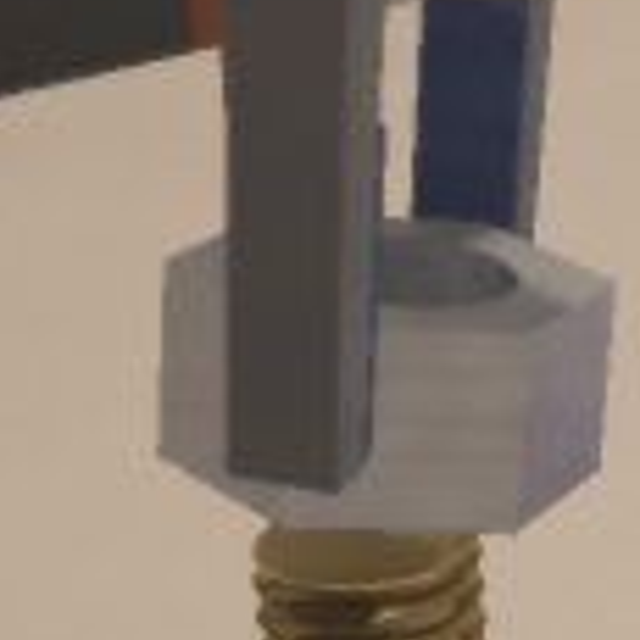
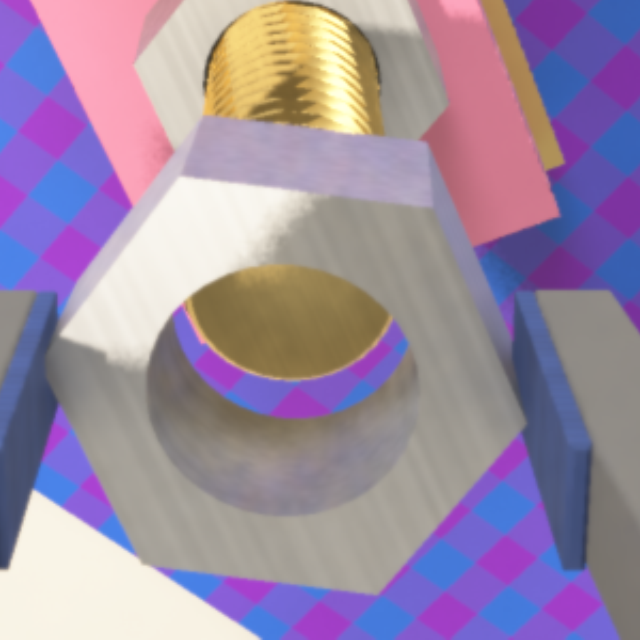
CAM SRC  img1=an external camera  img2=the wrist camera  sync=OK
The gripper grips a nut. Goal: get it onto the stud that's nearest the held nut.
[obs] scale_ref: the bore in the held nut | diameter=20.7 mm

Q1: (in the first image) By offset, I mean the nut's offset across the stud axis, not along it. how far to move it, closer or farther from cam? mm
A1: farther, 0.8 mm
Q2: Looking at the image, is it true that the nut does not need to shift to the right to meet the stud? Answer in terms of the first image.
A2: Yes
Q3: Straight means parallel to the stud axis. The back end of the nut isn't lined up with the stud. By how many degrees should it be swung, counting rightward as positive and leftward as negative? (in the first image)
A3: -8°
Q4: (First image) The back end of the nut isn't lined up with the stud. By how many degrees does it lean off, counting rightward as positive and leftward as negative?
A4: +8°
